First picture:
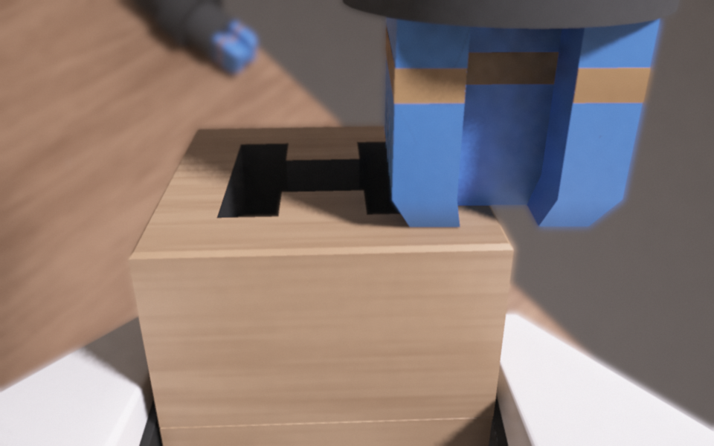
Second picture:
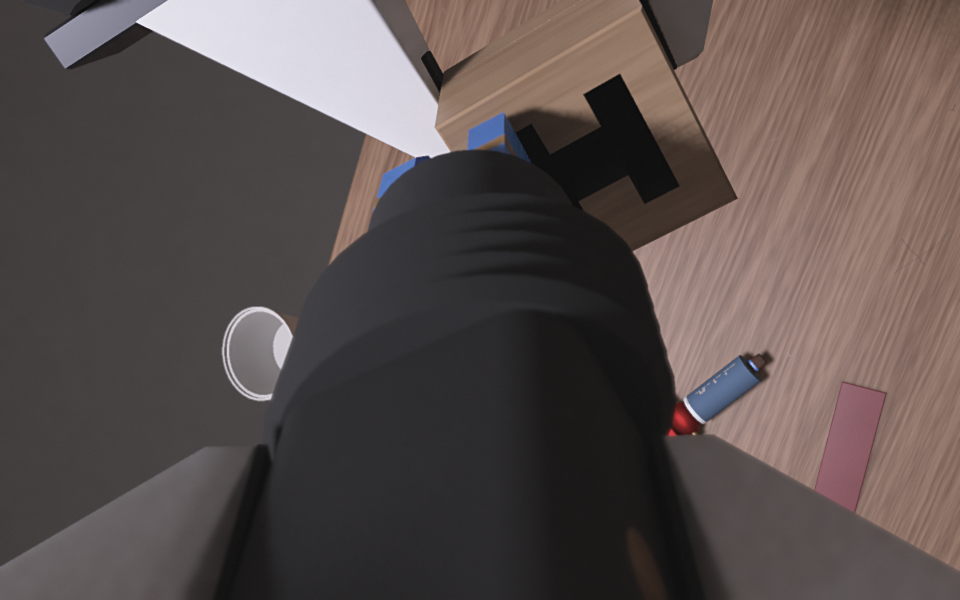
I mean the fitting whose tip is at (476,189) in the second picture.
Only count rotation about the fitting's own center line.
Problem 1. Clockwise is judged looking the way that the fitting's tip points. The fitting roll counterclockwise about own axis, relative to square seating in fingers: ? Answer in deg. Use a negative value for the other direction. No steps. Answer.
+27
